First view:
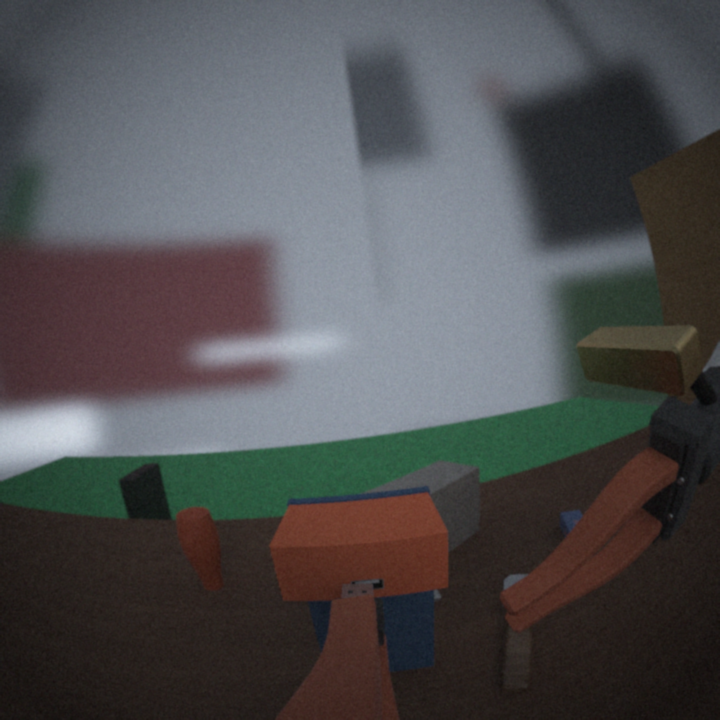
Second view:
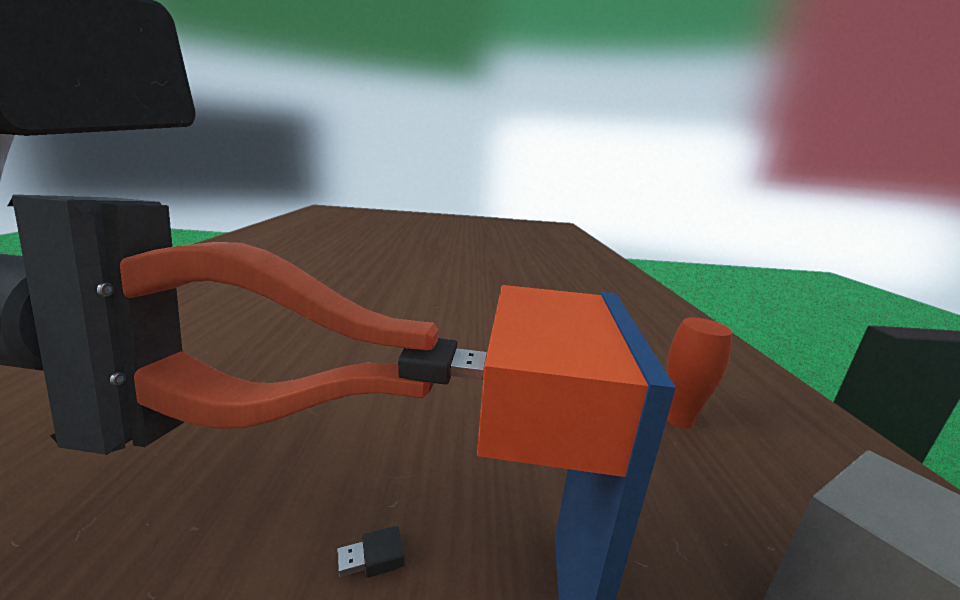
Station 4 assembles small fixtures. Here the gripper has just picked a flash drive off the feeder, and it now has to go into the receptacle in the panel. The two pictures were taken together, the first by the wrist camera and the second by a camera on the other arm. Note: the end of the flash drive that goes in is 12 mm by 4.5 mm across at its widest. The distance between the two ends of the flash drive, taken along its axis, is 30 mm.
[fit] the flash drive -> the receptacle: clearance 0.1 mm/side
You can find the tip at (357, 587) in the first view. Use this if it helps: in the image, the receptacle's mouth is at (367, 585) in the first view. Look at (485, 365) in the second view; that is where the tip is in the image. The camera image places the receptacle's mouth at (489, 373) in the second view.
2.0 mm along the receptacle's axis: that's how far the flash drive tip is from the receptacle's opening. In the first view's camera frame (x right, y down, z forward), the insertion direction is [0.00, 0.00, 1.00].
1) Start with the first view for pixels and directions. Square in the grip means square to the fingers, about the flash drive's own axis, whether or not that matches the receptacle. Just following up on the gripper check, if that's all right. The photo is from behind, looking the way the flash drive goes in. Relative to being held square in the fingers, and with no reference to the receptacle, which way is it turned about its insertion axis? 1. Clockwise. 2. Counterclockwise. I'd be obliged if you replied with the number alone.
1

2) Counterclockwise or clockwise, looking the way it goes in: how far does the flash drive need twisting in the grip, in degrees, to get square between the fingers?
counterclockwise, 11 degrees

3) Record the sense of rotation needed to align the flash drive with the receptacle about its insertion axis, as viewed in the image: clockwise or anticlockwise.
anticlockwise

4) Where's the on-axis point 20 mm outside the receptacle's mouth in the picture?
(368, 616)

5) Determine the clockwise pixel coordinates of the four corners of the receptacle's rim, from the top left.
(351, 581), (382, 579), (383, 587), (353, 590)

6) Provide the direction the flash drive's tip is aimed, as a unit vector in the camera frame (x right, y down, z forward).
[0.00, 0.00, 1.00]

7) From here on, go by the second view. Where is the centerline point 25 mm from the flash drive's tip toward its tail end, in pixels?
(418, 357)

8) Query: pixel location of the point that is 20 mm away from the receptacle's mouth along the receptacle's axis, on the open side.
(434, 366)

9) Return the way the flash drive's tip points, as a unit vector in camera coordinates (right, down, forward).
[0.99, 0.11, -0.08]

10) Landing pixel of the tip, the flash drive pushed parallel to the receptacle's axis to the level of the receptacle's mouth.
(490, 366)

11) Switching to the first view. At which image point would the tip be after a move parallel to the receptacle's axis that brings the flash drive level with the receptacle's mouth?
(357, 584)
